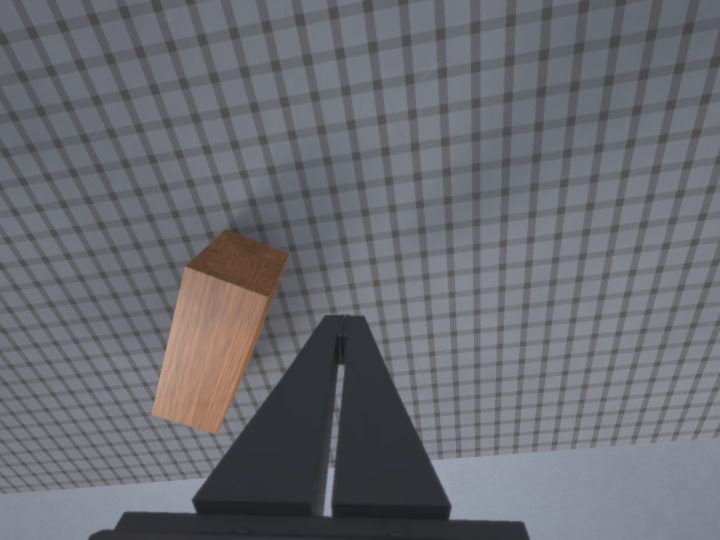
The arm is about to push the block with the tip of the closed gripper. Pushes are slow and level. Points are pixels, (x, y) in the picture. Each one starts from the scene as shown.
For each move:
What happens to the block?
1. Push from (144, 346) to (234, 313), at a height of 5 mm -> It slides, and turns counterclockwise by about 25° (seen from above).
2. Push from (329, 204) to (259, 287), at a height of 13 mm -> It slides along with almost no turn.
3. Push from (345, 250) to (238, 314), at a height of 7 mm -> It slides, and turns counterclockwise by about 25° (seen from above).
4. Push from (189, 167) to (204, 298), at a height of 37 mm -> It slides along with almost no turn.
